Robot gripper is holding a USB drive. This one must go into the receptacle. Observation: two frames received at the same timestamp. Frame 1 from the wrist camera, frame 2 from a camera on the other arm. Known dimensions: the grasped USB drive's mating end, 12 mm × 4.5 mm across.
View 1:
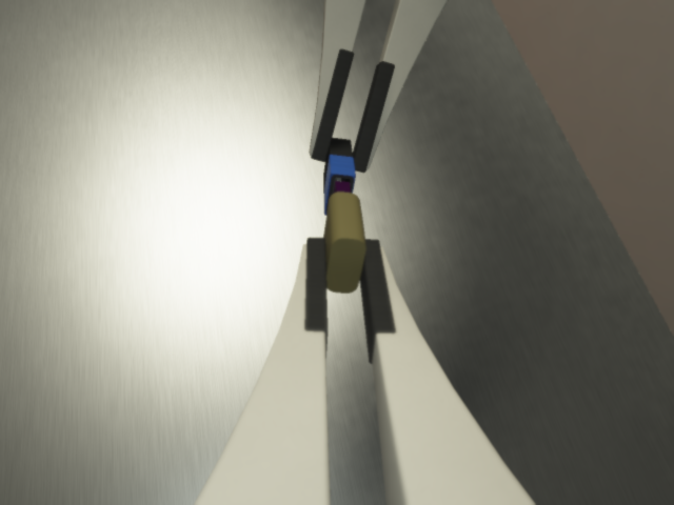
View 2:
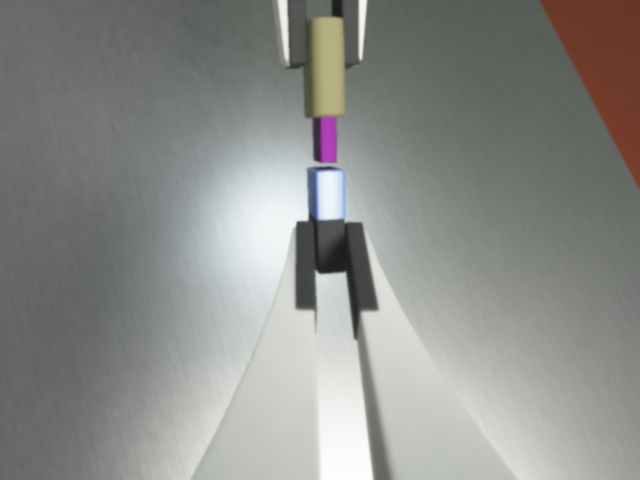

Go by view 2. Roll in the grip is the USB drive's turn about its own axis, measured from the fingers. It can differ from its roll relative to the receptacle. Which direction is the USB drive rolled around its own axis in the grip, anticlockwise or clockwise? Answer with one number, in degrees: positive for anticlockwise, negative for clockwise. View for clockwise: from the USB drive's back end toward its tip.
-5
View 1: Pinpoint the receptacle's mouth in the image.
(339, 196)
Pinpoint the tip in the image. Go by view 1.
(339, 198)
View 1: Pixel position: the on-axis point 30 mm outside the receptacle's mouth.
(343, 250)
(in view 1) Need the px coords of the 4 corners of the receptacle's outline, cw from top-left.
(334, 177), (350, 179), (344, 214), (329, 212)
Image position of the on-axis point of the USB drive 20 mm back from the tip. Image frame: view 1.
(342, 233)
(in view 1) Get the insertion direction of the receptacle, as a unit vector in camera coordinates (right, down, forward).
[-0.02, -0.56, 0.83]
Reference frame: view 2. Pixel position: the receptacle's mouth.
(324, 168)
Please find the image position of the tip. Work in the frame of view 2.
(324, 161)
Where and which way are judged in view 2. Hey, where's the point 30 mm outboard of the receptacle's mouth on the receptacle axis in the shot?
(322, 54)
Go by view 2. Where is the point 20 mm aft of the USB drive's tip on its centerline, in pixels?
(323, 86)
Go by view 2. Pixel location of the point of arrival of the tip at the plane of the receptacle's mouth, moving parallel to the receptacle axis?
(324, 168)
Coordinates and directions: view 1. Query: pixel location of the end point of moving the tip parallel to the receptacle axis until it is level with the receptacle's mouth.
(339, 195)
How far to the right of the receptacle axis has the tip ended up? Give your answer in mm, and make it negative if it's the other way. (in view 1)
0.0
